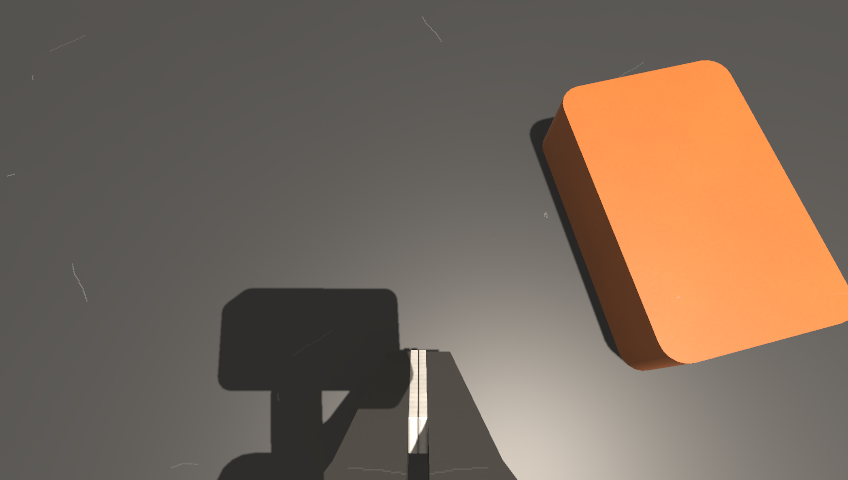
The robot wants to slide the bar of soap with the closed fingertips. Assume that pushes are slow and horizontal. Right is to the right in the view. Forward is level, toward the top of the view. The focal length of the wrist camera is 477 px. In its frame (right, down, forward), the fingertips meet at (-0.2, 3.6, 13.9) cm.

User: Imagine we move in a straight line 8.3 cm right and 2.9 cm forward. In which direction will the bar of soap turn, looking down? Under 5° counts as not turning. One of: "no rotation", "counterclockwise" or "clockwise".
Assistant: counterclockwise

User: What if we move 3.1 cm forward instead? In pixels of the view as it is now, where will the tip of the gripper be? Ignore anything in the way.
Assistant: (418, 262)
